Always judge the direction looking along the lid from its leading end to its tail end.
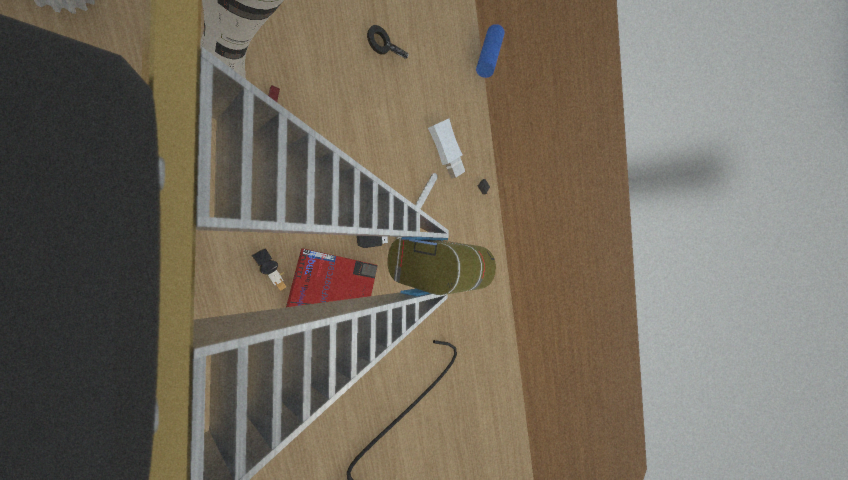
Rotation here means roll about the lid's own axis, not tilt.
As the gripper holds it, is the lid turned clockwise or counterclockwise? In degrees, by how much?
Counterclockwise, 6°
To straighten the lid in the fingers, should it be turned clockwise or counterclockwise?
Clockwise
